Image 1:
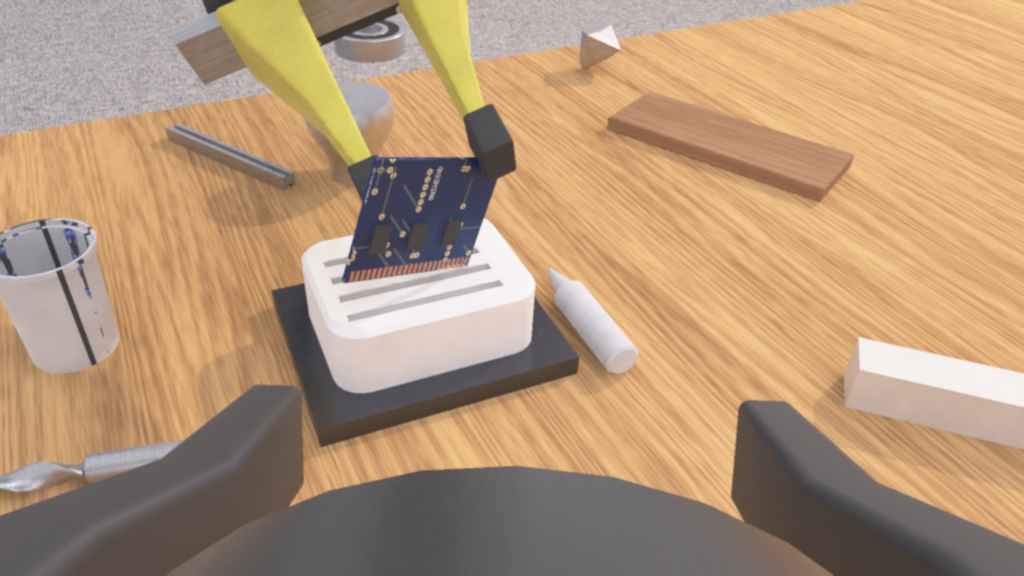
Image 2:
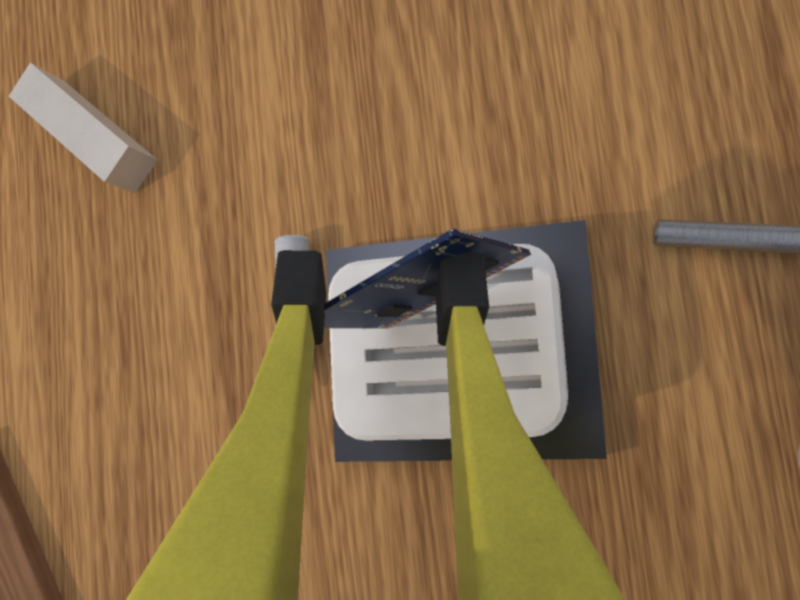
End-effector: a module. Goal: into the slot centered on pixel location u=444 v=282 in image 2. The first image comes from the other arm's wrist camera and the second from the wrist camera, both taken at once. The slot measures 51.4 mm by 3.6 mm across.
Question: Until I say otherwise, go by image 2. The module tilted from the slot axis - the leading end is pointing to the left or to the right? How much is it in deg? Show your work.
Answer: Leading end at (453, 291)
30 mm back along its center line: (390, 285)
If it were straight, that would be at (427, 278)
The difference has a component of 39.0 px to the left
At about 4.11 px/mm, that's 39.0 / 4.11 = 9.5 mm
Its back end leans asin(9.5 / 30) = 18° that way, so its leading end points to the right
Answer: 18° right
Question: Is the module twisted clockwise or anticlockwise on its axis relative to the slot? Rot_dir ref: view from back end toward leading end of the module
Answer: Anticlockwise
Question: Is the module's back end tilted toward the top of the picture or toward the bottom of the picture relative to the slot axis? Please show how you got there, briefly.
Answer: Leading end at (453, 291)
30 mm back along its center line: (390, 285)
If it were straight, that would be at (427, 278)
The difference has a component of 5.2 px toward the bottom of the picture
At about 4.23 px/mm, that's 5.2 / 4.23 = 1.2 mm
Its back end leans asin(1.2 / 30) = 2° that way, so its leading end points toward the top of the picture
Answer: Down
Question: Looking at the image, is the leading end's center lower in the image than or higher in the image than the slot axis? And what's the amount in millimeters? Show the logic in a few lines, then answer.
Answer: Leading end at (453, 291), slot at (444, 282)
Gap along the axis ≈ 8.5 mm
Pushed straight in, it lands at (459, 295)
Its miss has a component of 13.6 px toward the bottom of the picture
Scale that way ≈ 3.38 px/mm
Offset = 13.6 / 3.38 = 4.0 mm
Answer: 4.0 mm lower
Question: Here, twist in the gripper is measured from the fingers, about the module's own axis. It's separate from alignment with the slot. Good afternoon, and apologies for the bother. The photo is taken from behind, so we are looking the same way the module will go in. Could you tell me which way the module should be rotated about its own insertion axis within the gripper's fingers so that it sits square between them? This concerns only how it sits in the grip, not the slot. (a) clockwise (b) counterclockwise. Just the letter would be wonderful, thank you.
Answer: a
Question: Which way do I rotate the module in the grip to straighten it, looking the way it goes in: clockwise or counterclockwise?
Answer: clockwise
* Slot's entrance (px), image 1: (427, 299)
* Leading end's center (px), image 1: (408, 273)
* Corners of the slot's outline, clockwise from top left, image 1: (346, 314), (498, 279), (503, 285), (349, 321)
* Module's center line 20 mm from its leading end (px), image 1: (426, 217)
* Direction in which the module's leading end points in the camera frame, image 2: [0.57, 0.03, 0.82]
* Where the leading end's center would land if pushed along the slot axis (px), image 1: (409, 294)
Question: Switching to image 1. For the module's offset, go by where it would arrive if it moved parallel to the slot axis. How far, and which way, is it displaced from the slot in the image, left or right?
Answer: 5.4 mm left
